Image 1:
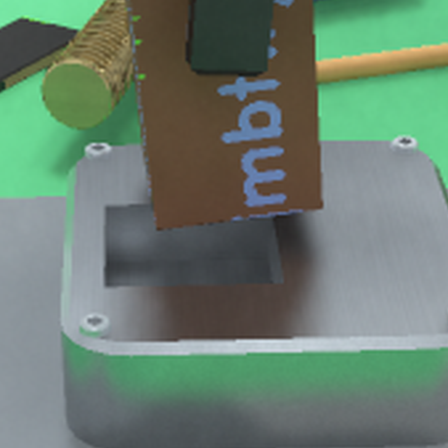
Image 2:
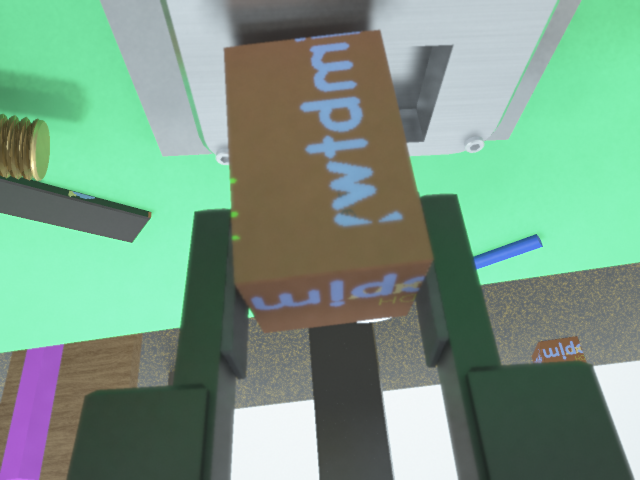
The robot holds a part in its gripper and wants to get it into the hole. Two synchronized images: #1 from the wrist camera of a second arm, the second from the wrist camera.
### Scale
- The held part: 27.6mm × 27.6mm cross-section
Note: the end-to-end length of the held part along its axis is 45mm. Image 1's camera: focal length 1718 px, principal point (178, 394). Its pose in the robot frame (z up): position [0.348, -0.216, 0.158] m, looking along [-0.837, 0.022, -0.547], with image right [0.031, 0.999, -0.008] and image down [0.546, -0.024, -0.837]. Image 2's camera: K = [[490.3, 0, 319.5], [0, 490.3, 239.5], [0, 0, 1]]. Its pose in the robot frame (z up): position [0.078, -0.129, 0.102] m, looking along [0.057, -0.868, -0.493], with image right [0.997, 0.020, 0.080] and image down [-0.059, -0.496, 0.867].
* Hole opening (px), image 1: (190, 242)
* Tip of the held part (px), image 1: (229, 181)
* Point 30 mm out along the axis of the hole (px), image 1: (189, 71)
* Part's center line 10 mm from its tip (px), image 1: (225, 128)
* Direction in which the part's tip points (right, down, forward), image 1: [0.09, 0.81, 0.58]
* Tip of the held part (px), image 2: (306, 91)
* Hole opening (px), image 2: (373, 101)
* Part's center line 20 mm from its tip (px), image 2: (318, 175)
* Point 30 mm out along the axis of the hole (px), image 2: (394, 217)
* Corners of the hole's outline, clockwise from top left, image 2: (308, 50), (453, 44), (424, 141), (308, 147)
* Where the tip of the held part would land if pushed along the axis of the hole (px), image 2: (305, 78)
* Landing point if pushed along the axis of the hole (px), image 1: (229, 200)

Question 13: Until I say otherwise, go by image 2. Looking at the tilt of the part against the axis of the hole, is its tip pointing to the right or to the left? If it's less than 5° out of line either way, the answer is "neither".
neither

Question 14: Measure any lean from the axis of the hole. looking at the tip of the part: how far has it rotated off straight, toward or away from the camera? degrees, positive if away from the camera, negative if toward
-5°

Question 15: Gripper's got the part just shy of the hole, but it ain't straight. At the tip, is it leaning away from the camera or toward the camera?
Toward

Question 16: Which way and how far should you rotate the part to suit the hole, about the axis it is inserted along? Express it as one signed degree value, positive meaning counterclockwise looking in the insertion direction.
-4°

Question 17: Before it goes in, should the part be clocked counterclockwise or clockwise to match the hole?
clockwise

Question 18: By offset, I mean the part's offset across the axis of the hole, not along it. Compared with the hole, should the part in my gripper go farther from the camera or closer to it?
It should go farther from the camera.

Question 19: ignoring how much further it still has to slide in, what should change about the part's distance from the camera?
make it farther

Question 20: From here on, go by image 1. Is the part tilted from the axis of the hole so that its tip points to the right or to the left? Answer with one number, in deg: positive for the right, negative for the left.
5

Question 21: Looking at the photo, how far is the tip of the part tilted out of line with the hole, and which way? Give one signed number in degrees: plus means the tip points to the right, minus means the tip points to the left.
5°

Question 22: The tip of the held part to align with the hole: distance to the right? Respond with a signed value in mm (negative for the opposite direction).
-6.5

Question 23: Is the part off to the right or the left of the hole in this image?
The right
